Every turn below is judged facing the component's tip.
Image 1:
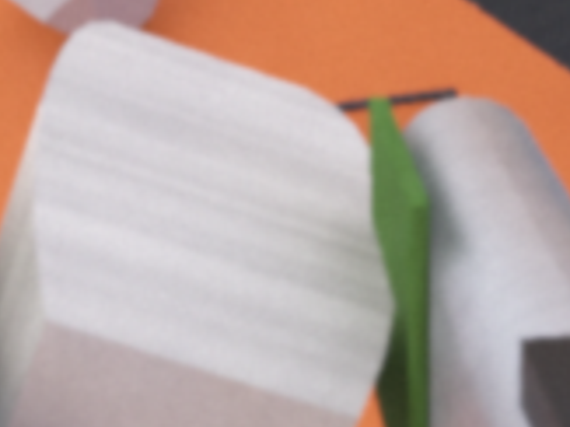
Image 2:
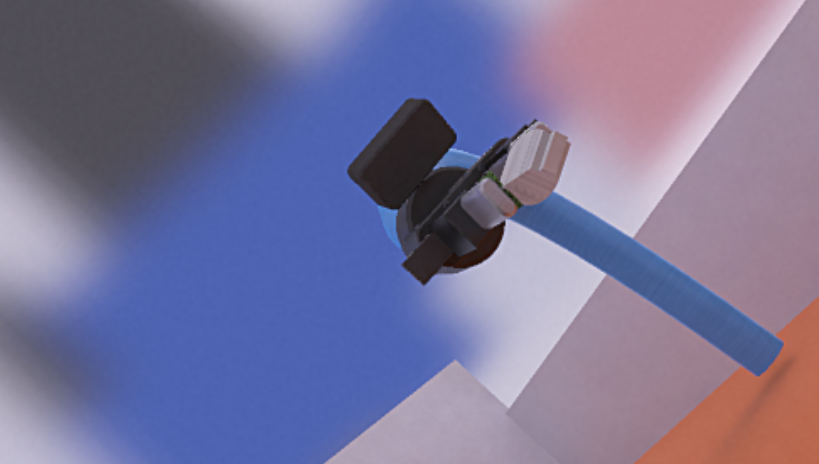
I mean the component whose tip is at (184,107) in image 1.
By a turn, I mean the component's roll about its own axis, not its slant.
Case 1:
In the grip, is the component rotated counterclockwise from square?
Yes
